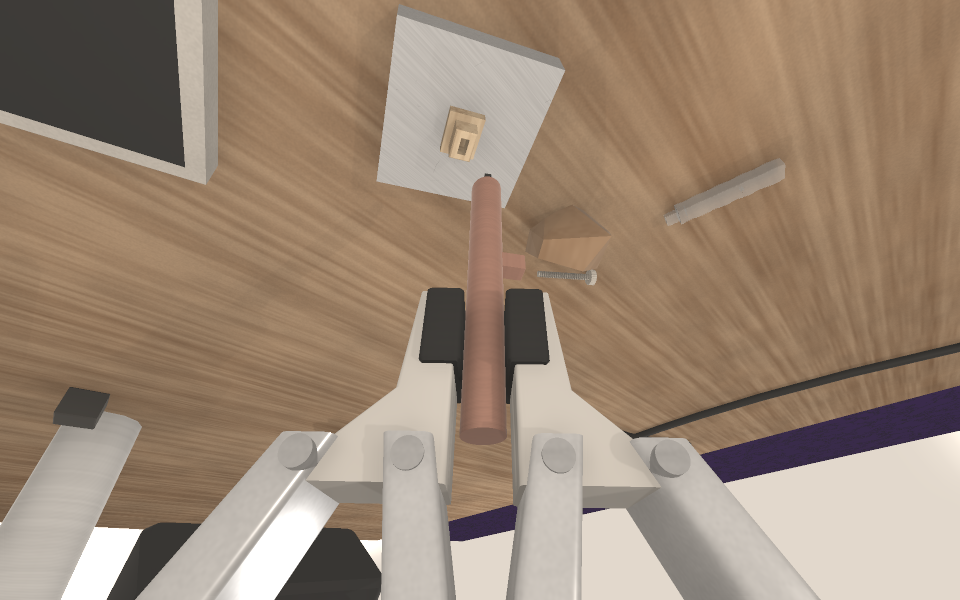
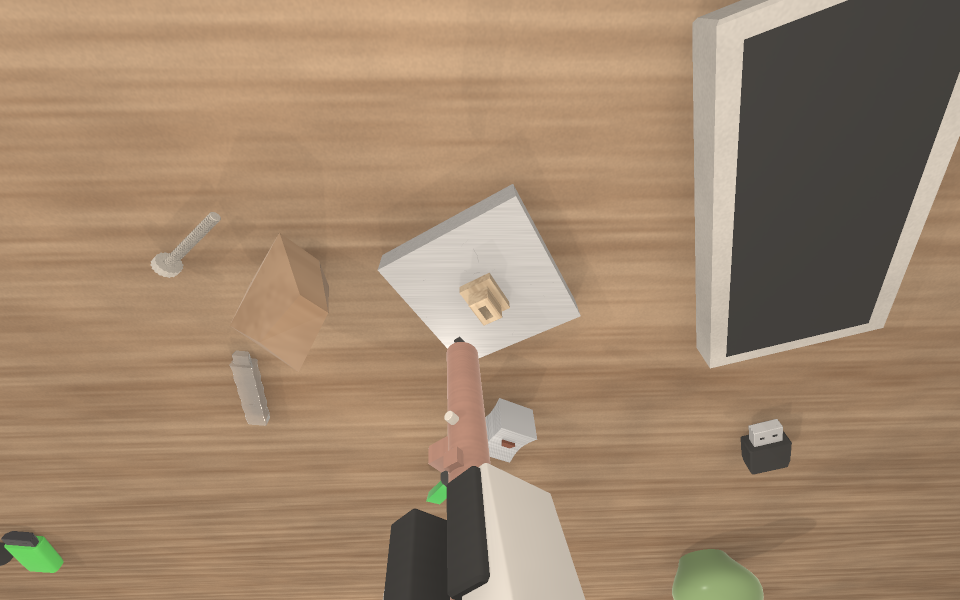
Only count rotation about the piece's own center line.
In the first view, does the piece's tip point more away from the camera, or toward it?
Away

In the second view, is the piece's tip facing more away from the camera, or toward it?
Away
